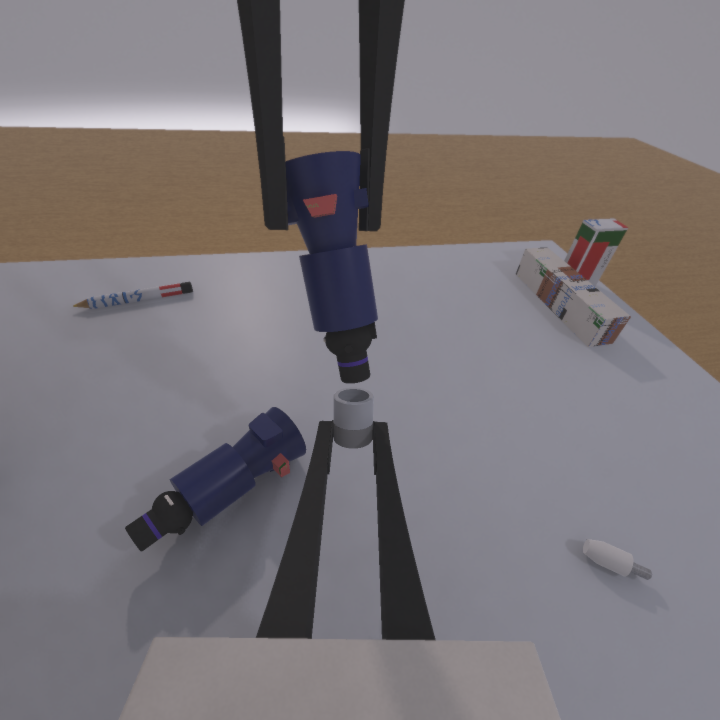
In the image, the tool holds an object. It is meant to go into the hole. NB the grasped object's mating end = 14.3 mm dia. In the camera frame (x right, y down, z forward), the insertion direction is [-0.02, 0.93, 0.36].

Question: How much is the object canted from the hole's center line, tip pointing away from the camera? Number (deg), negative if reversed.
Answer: -2.3
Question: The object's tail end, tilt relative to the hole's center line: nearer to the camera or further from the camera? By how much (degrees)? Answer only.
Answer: further, 2.3°
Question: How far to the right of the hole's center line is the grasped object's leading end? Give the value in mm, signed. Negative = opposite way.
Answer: 0.9
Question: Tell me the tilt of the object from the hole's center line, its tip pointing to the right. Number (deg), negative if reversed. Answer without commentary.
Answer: 10.5
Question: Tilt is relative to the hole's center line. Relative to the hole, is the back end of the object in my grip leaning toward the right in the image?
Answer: No
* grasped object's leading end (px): (355,378)
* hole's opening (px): (353,395)
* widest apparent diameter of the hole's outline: 31 px
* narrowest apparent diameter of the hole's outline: 13 px
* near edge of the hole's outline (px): (353,401)
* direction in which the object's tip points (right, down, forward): [0.16, 0.94, 0.31]
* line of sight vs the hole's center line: 65.7°
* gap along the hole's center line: 9.6 mm
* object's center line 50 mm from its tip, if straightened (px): (357,270)
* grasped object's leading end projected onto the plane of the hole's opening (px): (355,396)
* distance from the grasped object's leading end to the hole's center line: 1.8 mm
